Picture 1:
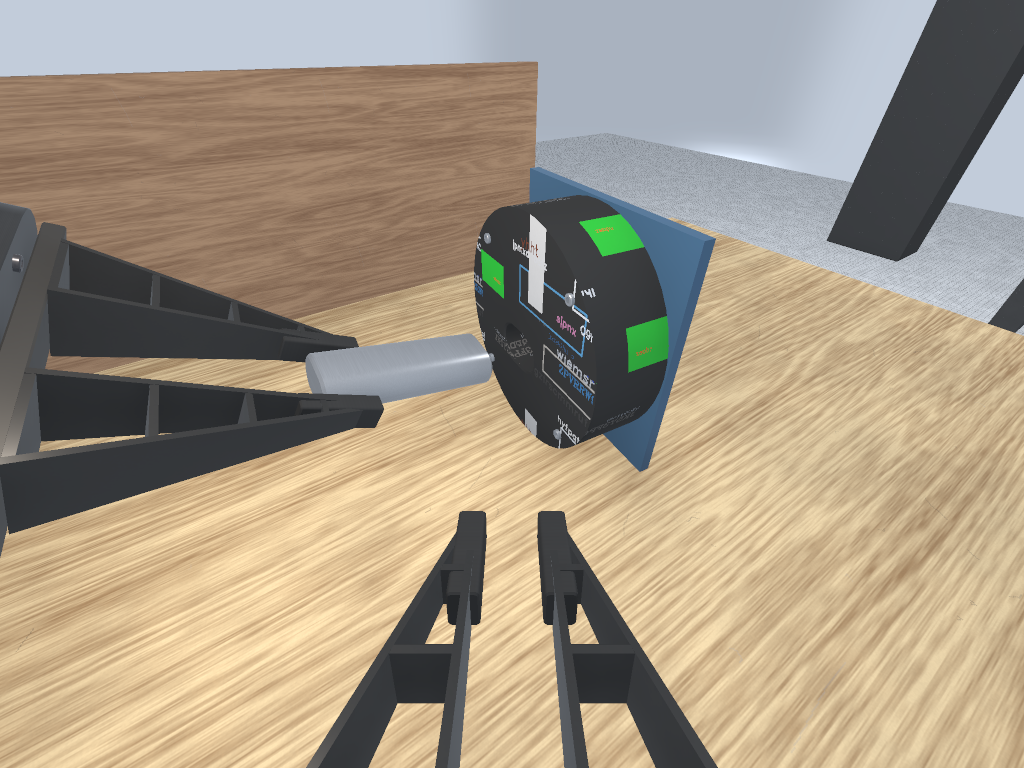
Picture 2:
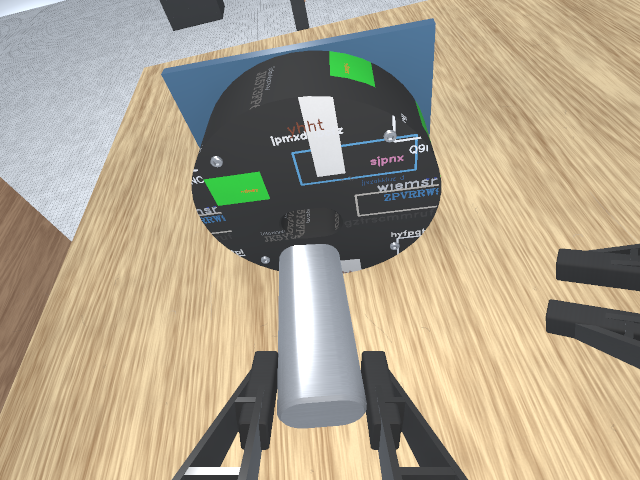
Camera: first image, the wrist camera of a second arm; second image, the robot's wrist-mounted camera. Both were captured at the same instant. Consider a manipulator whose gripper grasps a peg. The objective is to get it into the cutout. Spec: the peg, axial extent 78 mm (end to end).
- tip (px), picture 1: [478, 357]
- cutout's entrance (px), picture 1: [518, 348]
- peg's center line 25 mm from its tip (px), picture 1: [433, 364]
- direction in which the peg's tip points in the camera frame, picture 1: [0.80, -0.17, 0.57]
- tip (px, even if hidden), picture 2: [309, 257]
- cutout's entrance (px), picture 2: [310, 223]
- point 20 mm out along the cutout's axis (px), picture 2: [310, 254]
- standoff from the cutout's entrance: 22.9 mm
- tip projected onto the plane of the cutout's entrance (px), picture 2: [310, 222]
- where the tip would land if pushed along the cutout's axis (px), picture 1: [517, 345]

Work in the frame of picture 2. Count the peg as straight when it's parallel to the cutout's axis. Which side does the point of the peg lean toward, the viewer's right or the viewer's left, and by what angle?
The viewer's left, 4°

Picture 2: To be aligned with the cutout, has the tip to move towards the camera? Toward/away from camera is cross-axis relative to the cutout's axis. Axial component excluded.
no

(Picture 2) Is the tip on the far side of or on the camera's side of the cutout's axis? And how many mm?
1.3 mm to the camera's side

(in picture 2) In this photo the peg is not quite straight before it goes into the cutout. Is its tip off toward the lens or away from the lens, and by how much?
Away from the lens, 14°

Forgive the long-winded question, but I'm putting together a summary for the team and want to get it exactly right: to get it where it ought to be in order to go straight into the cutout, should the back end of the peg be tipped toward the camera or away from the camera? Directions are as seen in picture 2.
Away

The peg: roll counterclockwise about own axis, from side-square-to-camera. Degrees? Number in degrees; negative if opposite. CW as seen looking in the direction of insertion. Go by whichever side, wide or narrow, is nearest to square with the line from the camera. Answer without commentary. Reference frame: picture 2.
-2

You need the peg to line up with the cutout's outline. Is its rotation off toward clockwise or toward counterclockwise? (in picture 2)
It's off toward clockwise.

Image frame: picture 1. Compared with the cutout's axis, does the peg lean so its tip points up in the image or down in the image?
down

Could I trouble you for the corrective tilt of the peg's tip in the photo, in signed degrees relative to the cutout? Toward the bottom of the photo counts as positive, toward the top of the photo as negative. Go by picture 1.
-6°
